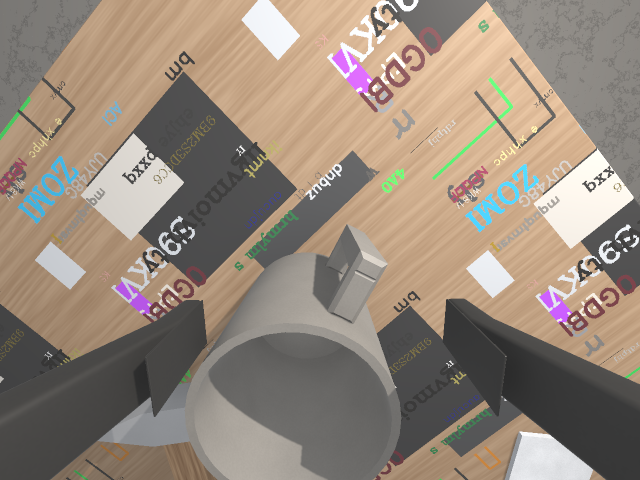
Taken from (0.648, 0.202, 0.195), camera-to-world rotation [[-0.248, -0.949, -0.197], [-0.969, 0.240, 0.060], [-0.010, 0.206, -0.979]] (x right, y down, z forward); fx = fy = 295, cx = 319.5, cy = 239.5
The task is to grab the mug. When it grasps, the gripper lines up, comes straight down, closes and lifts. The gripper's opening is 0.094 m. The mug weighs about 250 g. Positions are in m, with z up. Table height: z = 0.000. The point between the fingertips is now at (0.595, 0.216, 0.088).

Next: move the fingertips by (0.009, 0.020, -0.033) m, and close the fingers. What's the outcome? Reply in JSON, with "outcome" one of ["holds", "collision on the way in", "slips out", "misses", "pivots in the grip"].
{"outcome": "holds"}

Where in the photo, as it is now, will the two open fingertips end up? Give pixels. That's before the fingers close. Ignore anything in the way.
(186, 284) and (374, 283)

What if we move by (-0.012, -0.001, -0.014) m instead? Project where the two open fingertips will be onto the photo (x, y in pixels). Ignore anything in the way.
(228, 331) and (439, 330)

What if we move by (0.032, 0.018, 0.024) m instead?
(83, 277) and (398, 275)

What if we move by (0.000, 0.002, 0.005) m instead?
(194, 329) and (443, 328)

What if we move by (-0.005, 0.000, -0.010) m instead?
(217, 321) and (437, 320)
